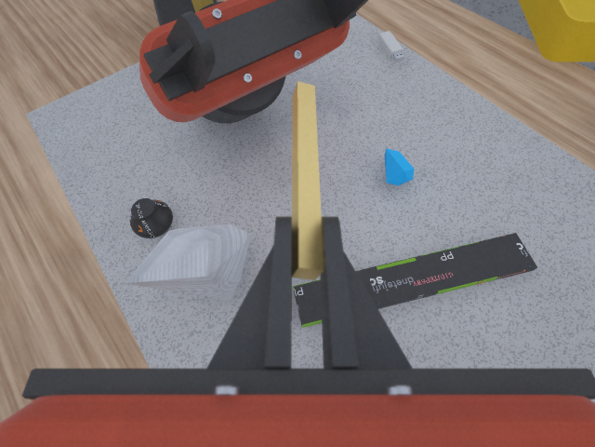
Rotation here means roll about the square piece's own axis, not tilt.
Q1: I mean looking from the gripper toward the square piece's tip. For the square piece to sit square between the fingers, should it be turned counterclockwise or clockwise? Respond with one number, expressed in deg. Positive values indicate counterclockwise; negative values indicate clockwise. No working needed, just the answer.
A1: 17
